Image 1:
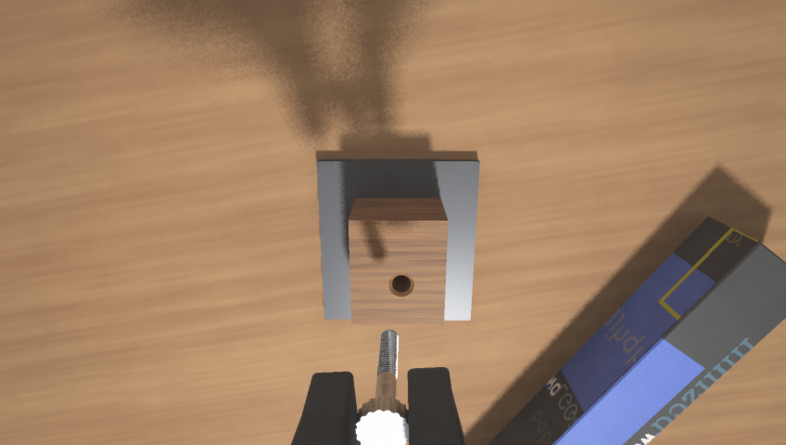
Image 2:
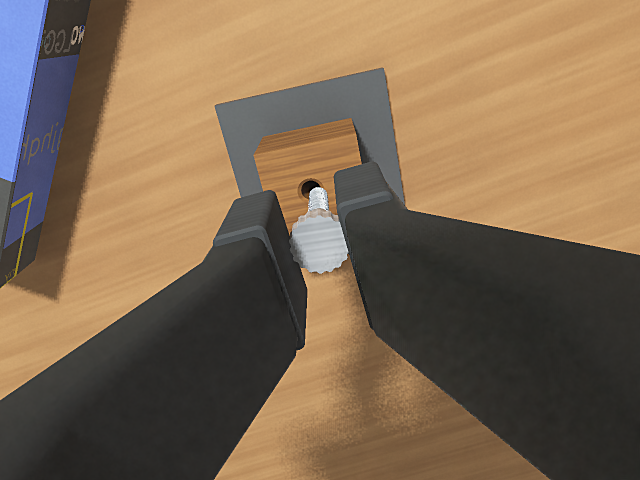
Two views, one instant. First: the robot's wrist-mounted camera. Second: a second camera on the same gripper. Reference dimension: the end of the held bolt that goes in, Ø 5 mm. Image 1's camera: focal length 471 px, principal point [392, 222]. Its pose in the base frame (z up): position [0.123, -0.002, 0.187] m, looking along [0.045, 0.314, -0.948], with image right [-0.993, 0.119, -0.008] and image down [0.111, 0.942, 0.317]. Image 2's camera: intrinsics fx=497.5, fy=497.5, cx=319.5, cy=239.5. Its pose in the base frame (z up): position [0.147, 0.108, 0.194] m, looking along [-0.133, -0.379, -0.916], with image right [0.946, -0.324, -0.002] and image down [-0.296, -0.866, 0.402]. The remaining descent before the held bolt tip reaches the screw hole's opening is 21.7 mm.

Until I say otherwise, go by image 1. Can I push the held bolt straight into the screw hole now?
Not yet. Swing the held bolt's tail end 3° toward the camera, pivoting on its tip. Move the held bolt 3 mm right and 5 mm toward the camera. Then guide it straight in.
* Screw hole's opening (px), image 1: [401, 285]
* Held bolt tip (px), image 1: [389, 336]
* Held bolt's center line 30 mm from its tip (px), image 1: [384, 415]
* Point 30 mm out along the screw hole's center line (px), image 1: [402, 336]
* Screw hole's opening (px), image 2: [311, 191]
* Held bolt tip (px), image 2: [318, 196]
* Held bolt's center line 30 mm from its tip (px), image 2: [319, 236]
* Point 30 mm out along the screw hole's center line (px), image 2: [308, 229]
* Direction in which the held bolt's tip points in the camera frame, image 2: [-0.01, -0.35, 0.94]
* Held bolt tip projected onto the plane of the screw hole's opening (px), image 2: [318, 172]
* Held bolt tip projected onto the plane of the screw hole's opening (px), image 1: [390, 299]
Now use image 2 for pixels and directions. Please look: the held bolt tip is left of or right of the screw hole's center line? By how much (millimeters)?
Right, 2 mm
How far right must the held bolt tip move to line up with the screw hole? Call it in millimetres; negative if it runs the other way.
-2
